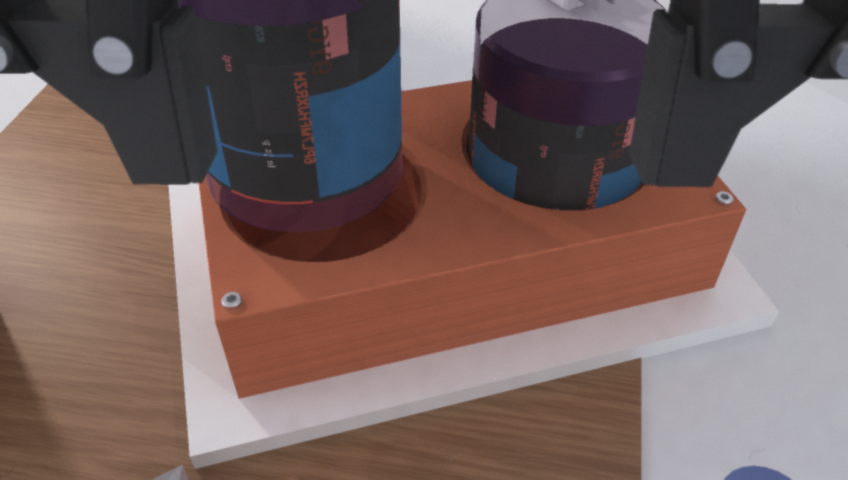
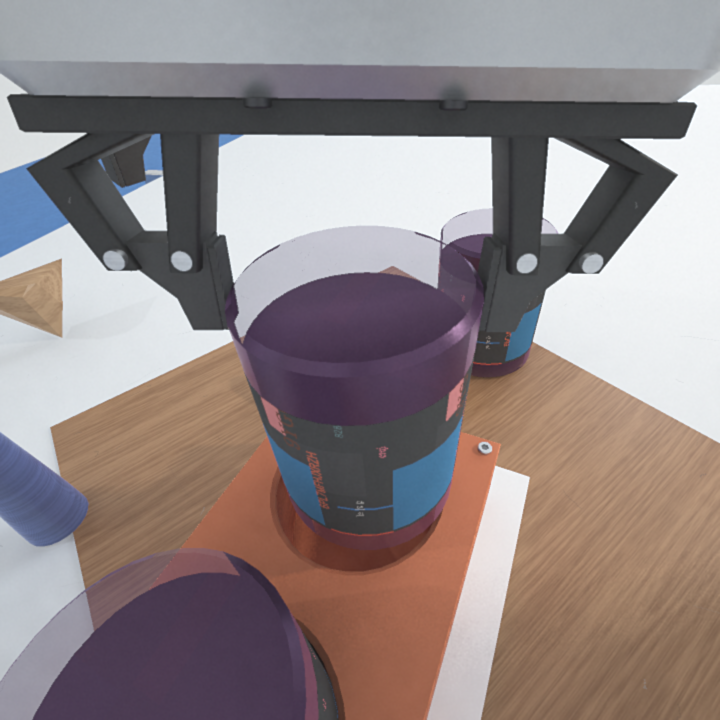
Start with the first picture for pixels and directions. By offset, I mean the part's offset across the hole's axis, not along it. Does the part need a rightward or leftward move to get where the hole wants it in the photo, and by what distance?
Rightward, 5.1 mm

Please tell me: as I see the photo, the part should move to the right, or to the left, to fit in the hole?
To the right

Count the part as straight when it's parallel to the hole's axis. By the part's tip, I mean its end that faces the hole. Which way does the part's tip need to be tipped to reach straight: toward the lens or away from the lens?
Away from the lens, by 2°.

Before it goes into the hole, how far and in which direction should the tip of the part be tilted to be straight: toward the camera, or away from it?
2° away from the camera

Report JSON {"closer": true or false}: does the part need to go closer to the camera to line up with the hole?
{"closer": true}
